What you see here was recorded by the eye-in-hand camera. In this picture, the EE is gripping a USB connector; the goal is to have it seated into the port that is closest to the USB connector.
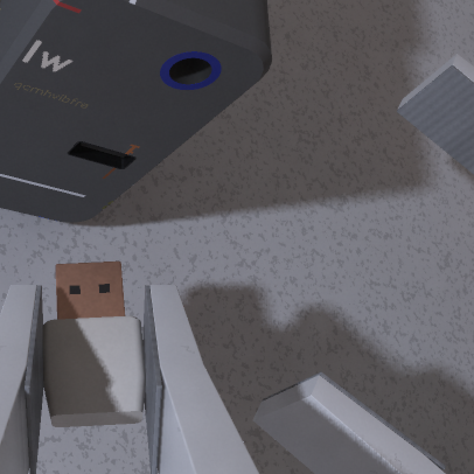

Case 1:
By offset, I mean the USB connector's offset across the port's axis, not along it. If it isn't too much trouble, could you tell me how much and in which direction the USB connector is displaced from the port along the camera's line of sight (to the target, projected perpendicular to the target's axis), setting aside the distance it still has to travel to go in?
2 mm toward the camera
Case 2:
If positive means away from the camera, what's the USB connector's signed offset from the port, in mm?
-2 mm
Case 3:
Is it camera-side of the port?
Yes.
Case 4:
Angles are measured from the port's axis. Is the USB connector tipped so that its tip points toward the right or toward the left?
Its tip points toward the left.
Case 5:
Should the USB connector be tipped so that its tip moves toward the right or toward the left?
Its tip should move toward the right.
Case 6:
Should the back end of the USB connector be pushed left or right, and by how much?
Left, 3°
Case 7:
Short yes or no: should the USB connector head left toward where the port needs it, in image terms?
No
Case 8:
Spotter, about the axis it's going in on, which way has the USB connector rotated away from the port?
Counterclockwise
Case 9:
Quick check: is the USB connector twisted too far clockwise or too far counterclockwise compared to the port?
counterclockwise
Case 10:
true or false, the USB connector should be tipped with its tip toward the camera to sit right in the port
true
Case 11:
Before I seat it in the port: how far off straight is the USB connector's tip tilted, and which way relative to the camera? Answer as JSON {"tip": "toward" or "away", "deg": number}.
{"tip": "away", "deg": 8}
